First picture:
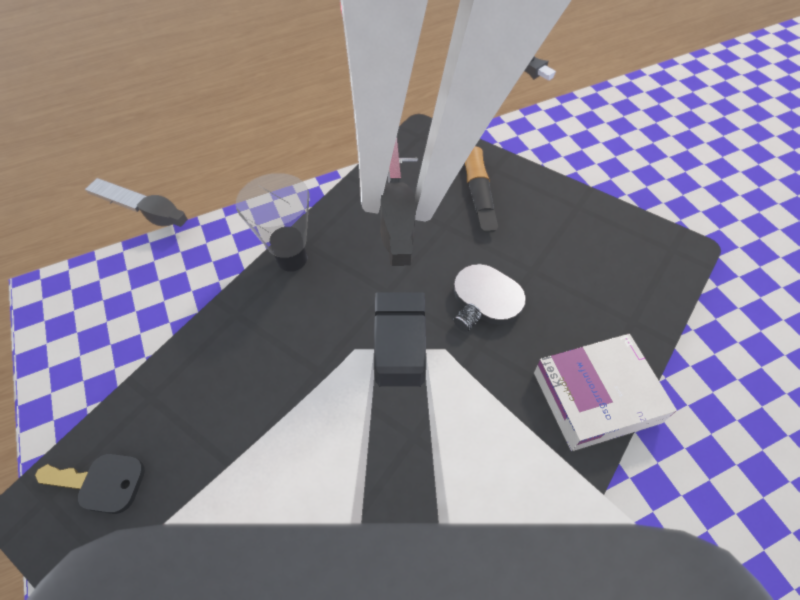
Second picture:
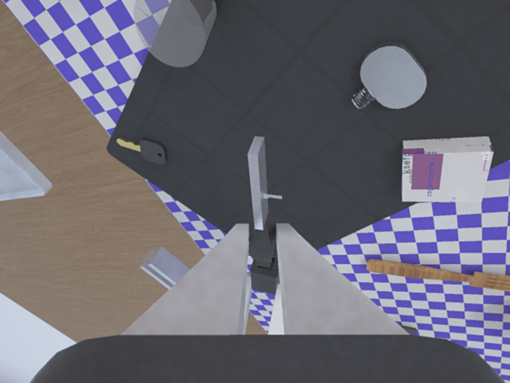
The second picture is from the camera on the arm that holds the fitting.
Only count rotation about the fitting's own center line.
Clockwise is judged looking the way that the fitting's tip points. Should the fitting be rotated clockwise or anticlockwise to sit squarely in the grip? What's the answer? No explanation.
anticlockwise
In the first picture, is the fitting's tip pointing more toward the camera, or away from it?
toward
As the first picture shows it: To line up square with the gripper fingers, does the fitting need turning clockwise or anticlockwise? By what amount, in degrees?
13° clockwise
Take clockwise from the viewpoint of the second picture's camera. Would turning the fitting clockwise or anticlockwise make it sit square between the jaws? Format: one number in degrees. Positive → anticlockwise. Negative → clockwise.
13
